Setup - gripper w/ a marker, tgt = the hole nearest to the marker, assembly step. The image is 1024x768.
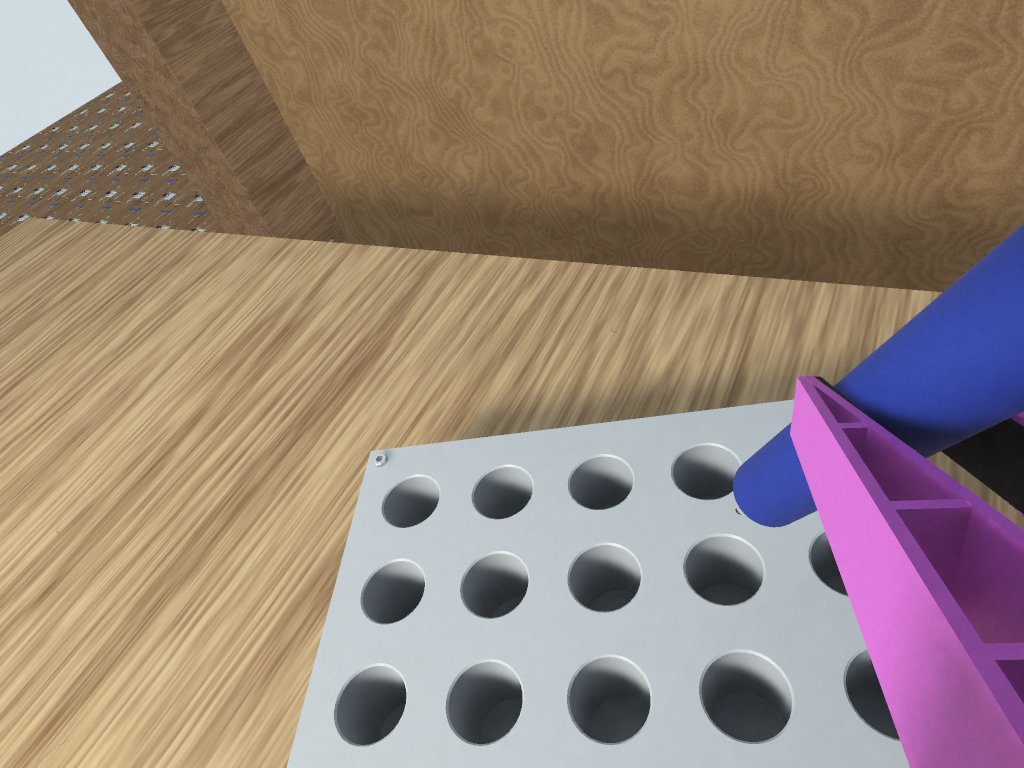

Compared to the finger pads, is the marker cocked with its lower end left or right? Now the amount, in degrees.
Left, 1.4 degrees

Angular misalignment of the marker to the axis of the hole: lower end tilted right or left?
Left

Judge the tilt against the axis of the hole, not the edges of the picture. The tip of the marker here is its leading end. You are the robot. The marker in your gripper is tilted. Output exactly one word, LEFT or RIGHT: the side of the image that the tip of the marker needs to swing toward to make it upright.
RIGHT

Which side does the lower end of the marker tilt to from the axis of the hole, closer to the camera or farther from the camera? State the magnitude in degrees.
Farther, 19.8 degrees

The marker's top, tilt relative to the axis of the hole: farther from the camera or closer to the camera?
Closer

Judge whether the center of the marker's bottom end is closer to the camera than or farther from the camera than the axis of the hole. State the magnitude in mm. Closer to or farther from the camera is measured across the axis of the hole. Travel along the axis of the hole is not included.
Farther, 7 mm

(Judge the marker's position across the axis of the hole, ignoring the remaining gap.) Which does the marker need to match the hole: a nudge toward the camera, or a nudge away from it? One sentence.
It needs a nudge toward the camera.

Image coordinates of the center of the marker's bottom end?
[738, 510]

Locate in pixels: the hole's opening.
[723, 568]

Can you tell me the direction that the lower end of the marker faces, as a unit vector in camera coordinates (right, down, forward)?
[0.01, 0.38, 0.92]

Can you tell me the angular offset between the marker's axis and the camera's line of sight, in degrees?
21.3 degrees

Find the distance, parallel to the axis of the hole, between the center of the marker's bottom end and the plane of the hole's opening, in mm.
17 mm

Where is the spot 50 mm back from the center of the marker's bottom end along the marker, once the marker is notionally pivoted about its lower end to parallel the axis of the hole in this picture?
[734, 379]

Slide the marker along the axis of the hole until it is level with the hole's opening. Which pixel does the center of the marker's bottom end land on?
[740, 544]
